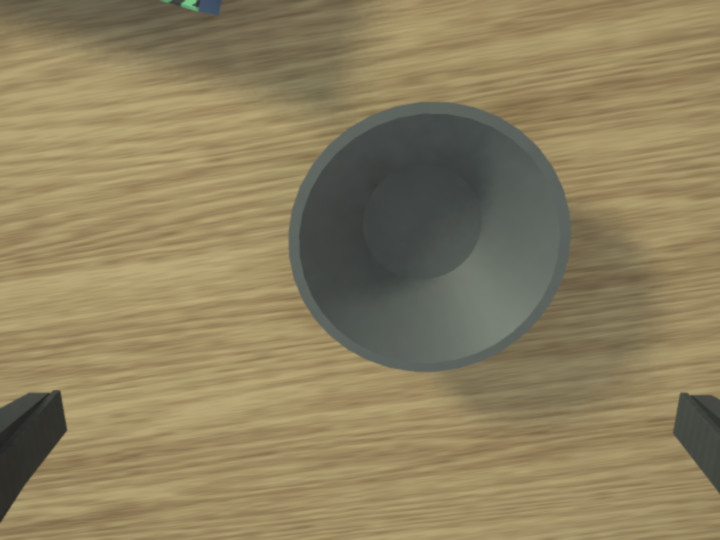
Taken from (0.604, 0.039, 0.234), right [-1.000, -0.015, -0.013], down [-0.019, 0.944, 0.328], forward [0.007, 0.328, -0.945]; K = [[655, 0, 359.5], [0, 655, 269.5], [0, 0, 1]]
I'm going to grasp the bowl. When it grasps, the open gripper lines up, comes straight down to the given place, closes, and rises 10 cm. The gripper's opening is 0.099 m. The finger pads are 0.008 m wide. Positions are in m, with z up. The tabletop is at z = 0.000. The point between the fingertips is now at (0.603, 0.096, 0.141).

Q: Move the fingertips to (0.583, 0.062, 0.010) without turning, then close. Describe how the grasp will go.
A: It slips out as the fingers close.

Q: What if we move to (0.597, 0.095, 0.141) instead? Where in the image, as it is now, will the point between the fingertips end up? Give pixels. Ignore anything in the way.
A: (406, 409)

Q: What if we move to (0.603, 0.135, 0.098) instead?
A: (365, 459)

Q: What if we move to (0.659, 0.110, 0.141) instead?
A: (34, 477)

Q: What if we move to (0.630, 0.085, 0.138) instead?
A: (200, 338)
